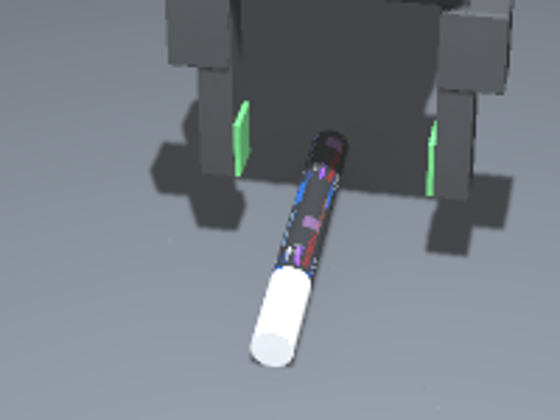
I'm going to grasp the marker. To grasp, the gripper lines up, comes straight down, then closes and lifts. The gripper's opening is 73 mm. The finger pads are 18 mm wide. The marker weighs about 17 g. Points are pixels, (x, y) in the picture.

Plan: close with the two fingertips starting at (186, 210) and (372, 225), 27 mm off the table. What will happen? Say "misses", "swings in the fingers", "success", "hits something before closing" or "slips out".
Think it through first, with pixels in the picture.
Way in: clear.
Between the pads: nothing. They close 10 mm short of it.
Answer: misses
